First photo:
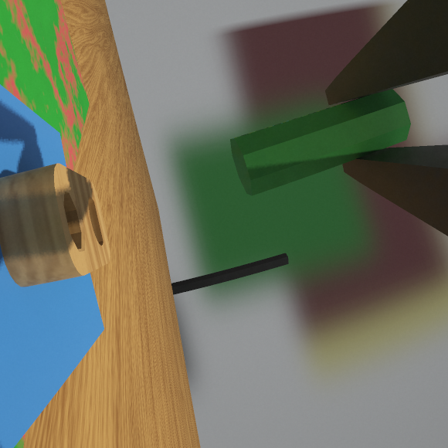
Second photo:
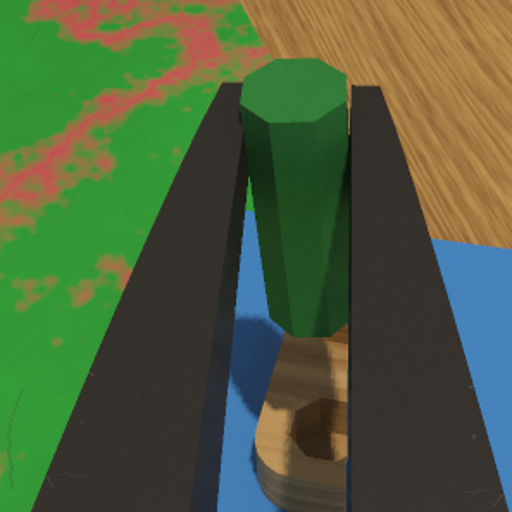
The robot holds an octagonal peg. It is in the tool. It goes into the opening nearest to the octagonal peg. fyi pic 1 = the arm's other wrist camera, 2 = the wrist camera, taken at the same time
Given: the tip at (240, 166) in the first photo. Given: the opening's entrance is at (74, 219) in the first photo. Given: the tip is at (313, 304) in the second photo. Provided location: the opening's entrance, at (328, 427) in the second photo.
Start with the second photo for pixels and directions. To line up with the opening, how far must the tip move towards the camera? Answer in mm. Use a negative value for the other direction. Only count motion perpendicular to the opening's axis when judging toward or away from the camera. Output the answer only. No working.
-2.4
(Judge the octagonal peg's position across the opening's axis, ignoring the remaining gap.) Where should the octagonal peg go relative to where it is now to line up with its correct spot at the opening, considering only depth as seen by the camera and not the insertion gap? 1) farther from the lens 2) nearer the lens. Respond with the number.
1
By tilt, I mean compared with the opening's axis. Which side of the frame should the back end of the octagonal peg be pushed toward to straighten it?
Right
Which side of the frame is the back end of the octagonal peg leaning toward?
Left
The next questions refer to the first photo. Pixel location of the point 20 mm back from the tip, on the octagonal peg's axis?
(310, 143)
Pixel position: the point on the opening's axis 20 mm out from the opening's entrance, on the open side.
(148, 202)
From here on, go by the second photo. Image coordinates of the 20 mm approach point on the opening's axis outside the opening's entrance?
(329, 374)
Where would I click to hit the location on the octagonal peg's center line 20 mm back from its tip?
(305, 224)
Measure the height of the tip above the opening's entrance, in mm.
45.0 mm
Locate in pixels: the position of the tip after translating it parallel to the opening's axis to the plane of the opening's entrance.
(312, 436)
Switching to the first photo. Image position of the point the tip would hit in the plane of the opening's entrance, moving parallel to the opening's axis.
(69, 208)
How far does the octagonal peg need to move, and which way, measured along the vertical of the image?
3.1 mm toward the bottom
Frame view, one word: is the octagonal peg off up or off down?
up
